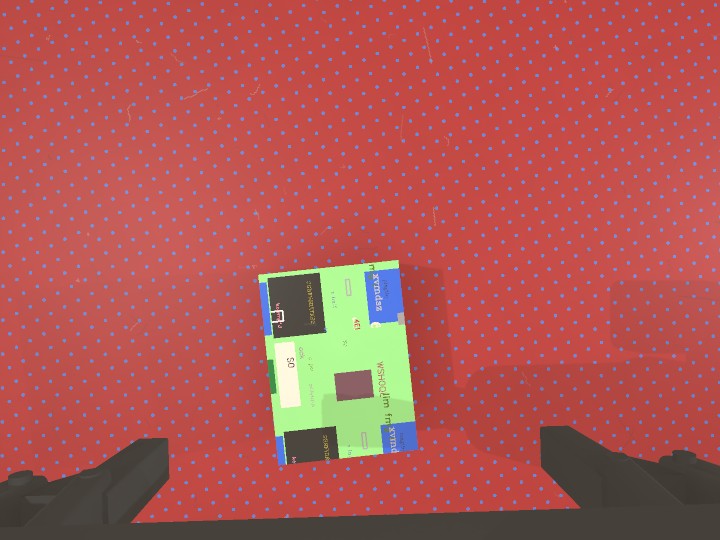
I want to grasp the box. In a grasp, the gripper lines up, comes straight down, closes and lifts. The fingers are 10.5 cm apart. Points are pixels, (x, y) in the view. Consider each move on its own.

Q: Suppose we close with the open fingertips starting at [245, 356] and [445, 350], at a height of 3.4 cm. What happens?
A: It's held firmly, and lifts cleanly.

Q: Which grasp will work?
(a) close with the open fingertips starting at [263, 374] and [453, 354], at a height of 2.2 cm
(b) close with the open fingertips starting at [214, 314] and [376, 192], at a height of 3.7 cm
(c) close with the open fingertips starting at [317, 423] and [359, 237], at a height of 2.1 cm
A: (a)

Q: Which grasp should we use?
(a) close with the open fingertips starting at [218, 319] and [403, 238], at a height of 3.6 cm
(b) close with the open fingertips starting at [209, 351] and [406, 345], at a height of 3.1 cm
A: (b)

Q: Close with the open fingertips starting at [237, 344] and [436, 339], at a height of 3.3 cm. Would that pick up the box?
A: Yes

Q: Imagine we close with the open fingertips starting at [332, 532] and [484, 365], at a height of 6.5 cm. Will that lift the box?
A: No

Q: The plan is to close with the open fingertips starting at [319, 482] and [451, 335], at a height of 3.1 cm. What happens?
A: It slips out as the fingers close.

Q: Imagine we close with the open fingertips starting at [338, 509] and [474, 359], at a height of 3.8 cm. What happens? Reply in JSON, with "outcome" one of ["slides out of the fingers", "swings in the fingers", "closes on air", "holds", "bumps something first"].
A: {"outcome": "slides out of the fingers"}
